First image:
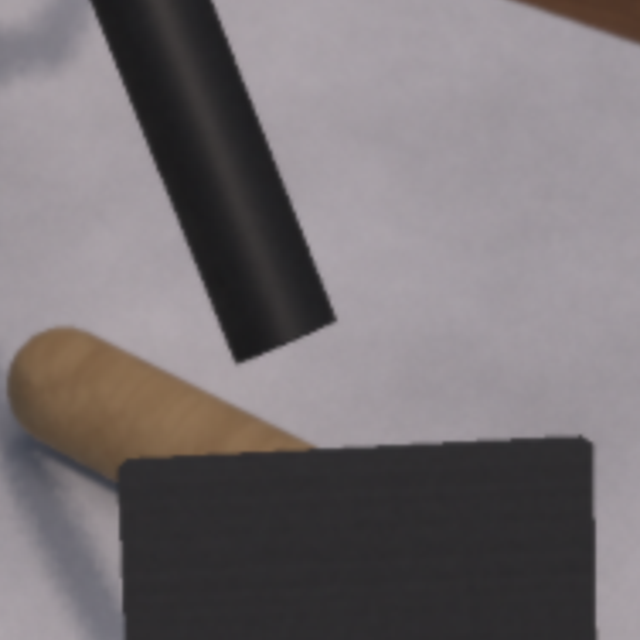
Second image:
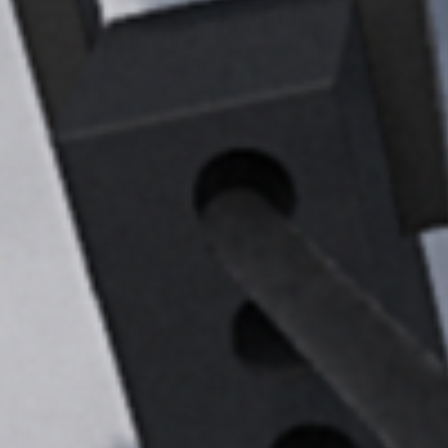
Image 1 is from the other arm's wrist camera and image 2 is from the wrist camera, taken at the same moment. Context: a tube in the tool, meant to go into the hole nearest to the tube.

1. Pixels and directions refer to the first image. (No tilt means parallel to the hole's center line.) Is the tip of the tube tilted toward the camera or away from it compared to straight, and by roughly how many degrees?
Away from the camera, 3°
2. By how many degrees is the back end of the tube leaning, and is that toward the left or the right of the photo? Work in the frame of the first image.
20°, toward the left.
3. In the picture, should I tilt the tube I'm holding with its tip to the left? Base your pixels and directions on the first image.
Yes
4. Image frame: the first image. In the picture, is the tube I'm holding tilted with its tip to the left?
No
